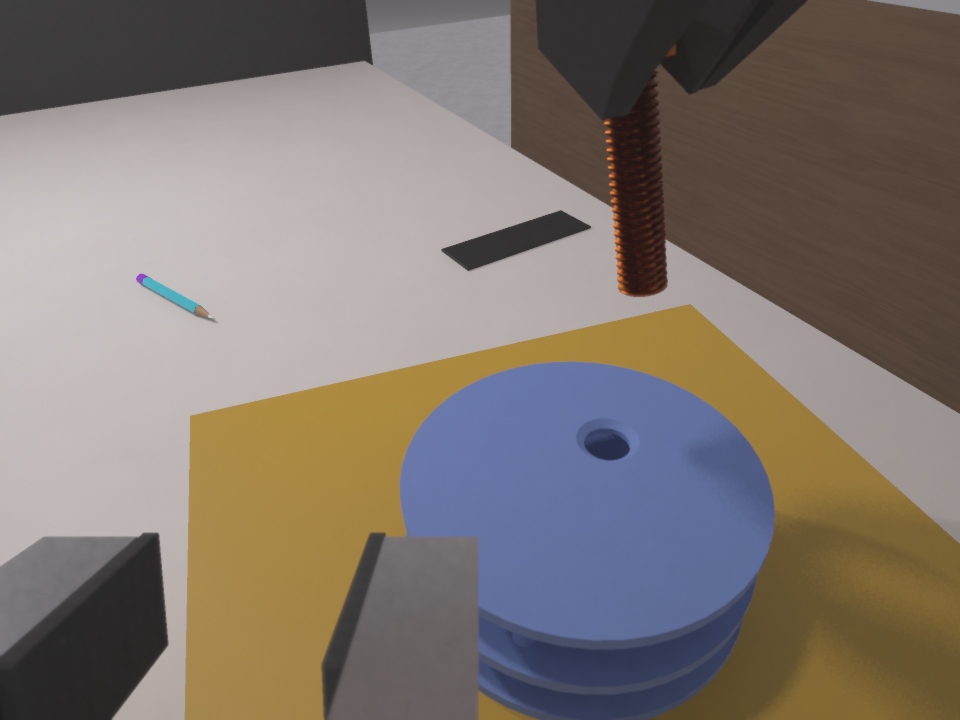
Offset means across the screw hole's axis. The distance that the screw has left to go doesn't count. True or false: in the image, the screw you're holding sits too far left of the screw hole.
False
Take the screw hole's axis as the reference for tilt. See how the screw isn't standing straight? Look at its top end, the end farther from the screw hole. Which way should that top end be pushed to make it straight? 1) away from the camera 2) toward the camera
2
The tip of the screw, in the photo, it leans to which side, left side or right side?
right
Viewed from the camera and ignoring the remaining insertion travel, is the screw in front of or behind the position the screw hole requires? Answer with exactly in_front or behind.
in_front
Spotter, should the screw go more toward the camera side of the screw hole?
No
